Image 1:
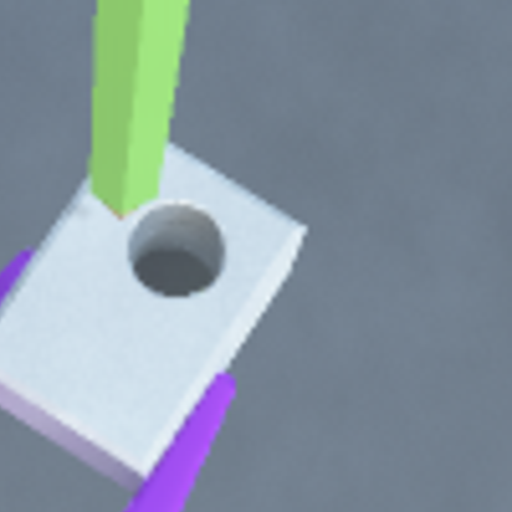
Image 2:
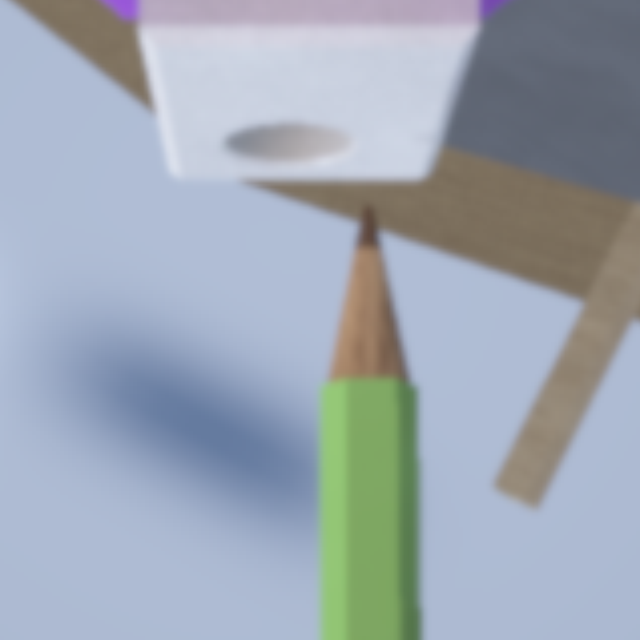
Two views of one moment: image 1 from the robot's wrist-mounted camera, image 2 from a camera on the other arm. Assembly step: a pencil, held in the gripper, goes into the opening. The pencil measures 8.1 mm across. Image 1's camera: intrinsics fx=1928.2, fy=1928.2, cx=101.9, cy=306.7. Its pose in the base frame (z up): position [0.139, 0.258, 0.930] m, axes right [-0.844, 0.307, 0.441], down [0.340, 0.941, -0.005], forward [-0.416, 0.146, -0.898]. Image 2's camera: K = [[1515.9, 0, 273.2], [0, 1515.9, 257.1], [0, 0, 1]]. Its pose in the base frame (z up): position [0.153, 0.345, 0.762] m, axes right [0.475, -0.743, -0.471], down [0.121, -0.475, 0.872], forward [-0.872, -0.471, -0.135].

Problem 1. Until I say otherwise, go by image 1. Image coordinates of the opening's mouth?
(176, 249)

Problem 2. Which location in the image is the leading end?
(120, 216)

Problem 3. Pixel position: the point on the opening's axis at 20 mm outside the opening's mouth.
(183, 202)

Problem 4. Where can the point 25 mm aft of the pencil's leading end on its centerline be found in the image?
(127, 148)

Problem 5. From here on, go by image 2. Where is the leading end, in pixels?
(368, 206)

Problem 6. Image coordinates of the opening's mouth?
(289, 146)

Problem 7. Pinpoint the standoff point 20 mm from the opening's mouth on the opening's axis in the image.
(290, 374)

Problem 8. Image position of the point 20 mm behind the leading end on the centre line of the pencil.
(369, 443)

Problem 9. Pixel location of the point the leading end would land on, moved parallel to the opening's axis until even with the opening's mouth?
(366, 140)

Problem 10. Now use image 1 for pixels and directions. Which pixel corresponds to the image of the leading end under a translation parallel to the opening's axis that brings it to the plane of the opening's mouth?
(120, 230)

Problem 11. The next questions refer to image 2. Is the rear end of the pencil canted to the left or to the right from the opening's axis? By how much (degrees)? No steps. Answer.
Left, 1 deg

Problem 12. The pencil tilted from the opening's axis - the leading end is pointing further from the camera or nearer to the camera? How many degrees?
Nearer, 1 deg

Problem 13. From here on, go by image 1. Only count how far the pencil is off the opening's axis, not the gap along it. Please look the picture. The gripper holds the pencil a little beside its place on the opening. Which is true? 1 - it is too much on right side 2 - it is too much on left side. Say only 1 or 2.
2
